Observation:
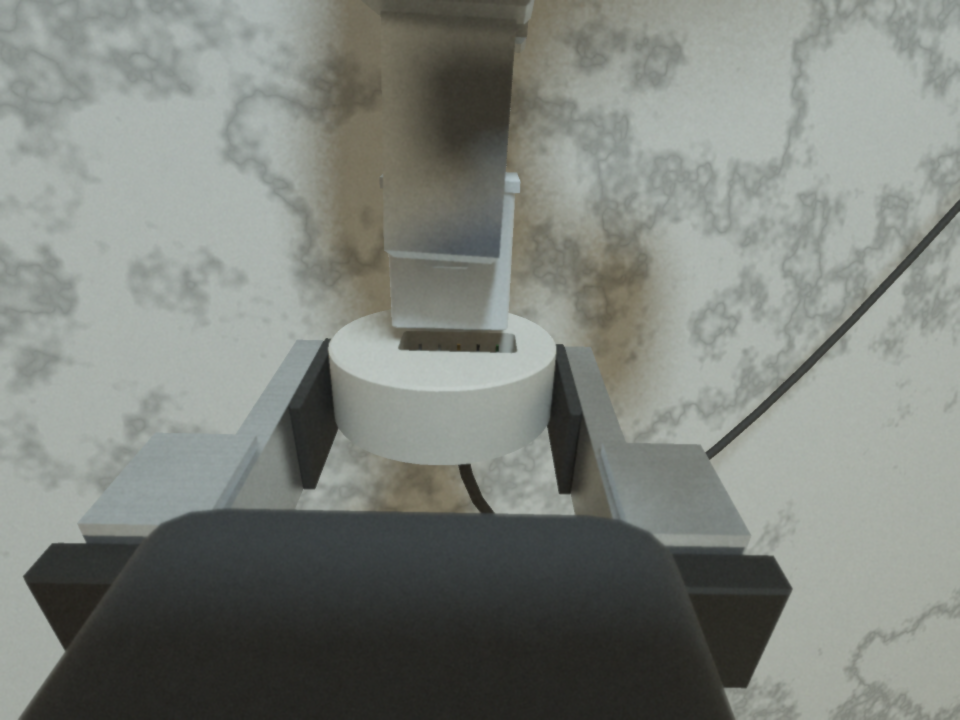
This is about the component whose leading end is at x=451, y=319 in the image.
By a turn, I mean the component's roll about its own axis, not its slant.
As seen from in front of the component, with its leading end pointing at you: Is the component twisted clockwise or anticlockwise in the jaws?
Clockwise
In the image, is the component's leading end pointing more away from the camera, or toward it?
Away
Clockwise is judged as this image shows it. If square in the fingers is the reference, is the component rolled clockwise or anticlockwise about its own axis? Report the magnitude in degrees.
Anticlockwise, 3°
